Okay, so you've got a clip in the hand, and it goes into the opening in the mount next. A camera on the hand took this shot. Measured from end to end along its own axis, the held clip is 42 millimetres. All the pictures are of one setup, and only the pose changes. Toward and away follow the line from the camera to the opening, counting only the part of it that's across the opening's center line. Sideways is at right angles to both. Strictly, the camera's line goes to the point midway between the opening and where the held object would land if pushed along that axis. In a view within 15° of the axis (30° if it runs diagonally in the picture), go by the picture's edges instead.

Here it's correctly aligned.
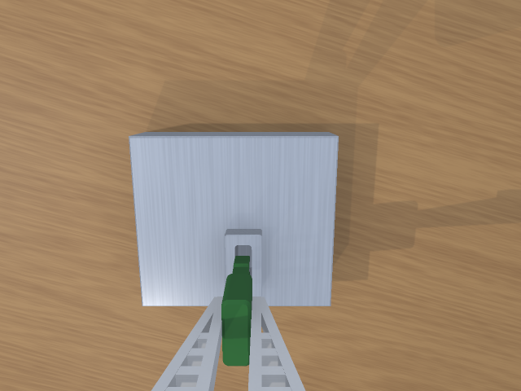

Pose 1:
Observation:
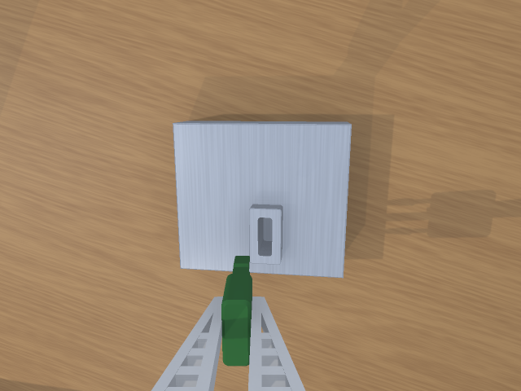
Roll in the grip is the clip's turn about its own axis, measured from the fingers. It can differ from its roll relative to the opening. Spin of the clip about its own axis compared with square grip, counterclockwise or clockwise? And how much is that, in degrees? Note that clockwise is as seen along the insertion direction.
0 deg
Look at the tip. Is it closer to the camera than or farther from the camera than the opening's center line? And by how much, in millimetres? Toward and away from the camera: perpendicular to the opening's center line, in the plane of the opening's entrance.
Farther, 5.2 mm
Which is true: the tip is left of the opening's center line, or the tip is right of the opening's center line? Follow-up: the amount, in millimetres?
Left, 3.1 mm
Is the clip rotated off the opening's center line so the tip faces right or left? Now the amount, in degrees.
Left, 7 deg
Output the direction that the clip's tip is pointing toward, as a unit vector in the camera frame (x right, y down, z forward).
[0.00, -0.23, 0.97]

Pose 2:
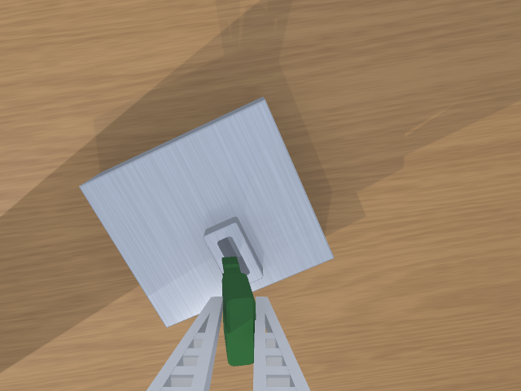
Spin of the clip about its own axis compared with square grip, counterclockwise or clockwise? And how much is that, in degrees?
0 deg
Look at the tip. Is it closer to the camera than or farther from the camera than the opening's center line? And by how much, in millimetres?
Farther, 2.7 mm
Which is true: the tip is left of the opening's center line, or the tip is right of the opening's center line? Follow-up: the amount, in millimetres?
Left, 0.9 mm
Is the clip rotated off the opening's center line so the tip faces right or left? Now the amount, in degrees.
Left, 7 deg
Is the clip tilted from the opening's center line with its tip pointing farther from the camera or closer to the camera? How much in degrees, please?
Farther, 5 deg
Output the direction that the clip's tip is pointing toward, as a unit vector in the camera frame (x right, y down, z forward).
[-0.16, -0.22, 0.96]

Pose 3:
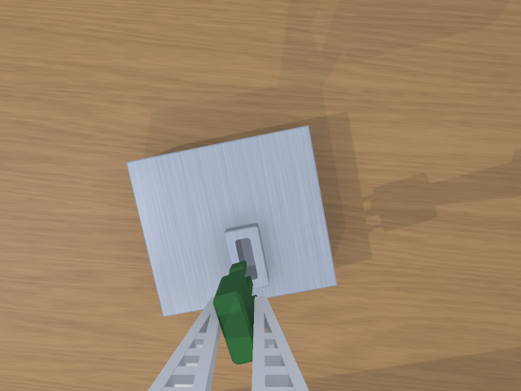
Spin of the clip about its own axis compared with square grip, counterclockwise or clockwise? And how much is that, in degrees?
Counterclockwise, 17 deg
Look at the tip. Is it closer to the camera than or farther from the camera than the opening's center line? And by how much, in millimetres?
Farther, 2.8 mm
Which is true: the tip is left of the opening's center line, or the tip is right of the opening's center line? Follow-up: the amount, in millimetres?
Right, 1.0 mm
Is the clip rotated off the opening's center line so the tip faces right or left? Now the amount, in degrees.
0 deg
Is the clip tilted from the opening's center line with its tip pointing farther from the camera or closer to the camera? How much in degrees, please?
0 deg
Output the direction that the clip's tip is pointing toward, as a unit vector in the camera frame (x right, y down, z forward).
[0.02, -0.13, 0.99]

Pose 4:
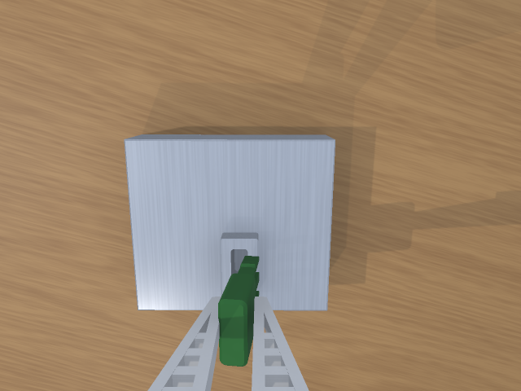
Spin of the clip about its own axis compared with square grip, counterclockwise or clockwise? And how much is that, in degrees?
0 deg
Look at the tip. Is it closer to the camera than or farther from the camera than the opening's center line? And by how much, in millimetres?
Closer, 1.8 mm
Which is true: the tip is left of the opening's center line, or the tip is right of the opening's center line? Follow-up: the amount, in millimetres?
Right, 5.4 mm
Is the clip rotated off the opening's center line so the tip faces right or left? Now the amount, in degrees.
Right, 7 deg
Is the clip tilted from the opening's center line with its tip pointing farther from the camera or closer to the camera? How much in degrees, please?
Closer, 1 deg
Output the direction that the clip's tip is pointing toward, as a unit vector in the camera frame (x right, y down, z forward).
[0.12, -0.23, 0.97]

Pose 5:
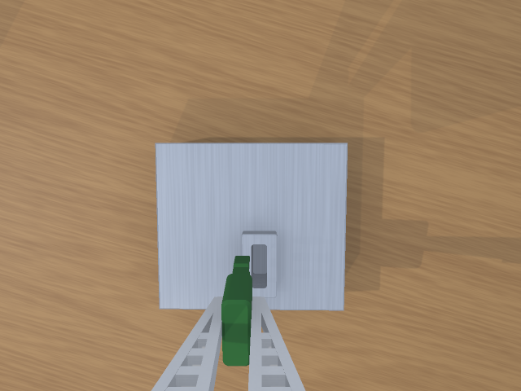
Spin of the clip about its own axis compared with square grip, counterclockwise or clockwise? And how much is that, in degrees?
0 deg
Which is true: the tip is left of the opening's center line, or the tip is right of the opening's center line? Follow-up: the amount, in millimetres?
Left, 6.4 mm
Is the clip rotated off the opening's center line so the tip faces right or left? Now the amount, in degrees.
Left, 2 deg
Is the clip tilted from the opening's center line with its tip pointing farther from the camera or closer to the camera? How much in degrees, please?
Closer, 8 deg
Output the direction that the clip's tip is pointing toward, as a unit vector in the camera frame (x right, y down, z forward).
[0.00, -0.23, 0.97]

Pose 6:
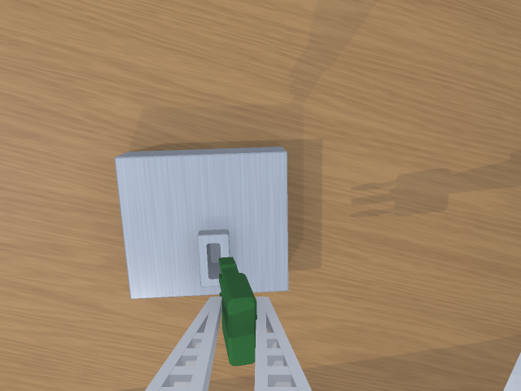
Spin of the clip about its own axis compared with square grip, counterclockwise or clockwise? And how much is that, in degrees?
0 deg
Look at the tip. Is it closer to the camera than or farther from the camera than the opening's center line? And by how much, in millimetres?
Closer, 12.2 mm
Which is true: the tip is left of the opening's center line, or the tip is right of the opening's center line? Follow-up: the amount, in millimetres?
Right, 6.2 mm
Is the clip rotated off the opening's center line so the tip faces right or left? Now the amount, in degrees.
Left, 8 deg
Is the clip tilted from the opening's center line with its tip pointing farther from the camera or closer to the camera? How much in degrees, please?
Farther, 2 deg
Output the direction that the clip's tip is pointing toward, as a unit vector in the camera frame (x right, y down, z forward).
[-0.21, -0.21, 0.96]

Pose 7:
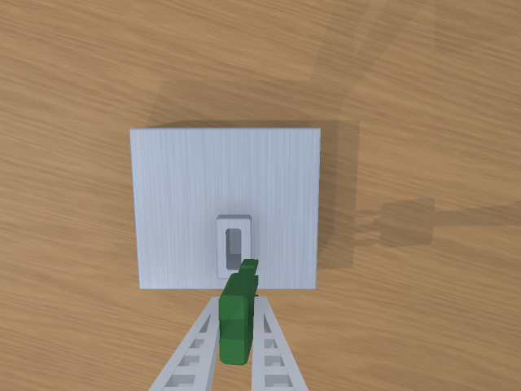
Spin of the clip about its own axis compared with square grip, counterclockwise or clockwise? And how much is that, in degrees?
0 deg
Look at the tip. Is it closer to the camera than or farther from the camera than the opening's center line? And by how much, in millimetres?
Farther, 4.0 mm
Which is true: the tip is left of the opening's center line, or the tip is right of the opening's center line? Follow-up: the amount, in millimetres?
Right, 9.2 mm
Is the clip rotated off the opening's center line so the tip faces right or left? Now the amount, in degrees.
Right, 6 deg
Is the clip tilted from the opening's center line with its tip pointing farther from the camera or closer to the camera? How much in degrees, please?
0 deg
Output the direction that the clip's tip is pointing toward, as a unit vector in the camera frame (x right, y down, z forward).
[0.11, -0.17, 0.98]
